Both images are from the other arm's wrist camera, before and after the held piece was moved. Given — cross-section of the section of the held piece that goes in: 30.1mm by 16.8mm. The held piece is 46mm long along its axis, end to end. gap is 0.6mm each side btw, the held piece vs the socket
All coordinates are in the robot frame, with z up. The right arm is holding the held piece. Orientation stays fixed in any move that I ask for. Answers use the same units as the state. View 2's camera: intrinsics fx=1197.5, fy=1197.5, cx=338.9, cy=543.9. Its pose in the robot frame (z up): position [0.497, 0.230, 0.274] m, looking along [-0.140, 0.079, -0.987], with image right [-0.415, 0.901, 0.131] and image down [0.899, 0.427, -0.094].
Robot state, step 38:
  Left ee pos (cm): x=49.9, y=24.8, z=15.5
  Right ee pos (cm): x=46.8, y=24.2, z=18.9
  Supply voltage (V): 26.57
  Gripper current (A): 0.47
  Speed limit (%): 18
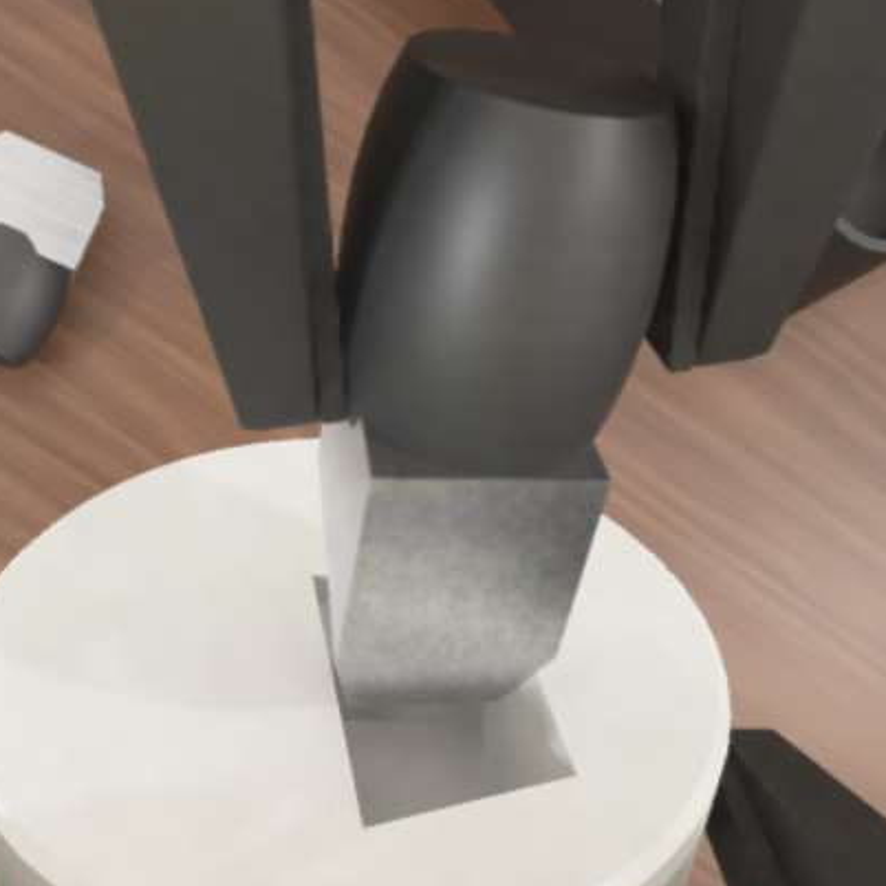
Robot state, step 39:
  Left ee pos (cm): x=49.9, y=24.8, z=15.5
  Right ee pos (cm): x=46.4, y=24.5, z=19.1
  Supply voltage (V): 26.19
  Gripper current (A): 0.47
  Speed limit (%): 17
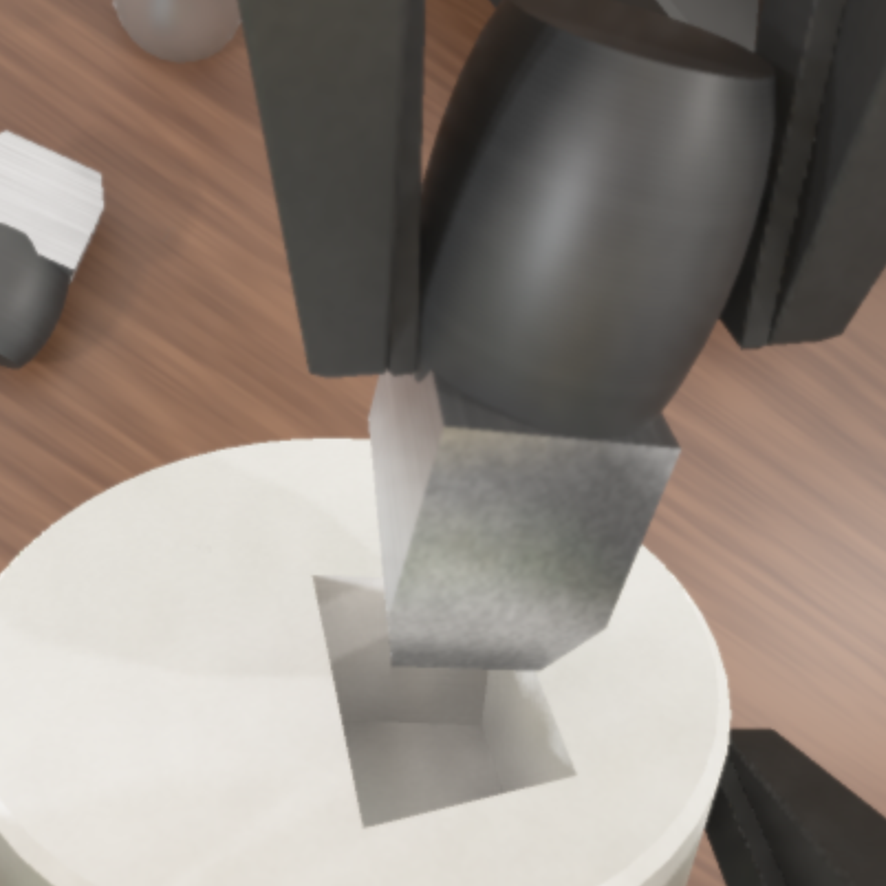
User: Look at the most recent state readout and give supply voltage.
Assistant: 26.19 V
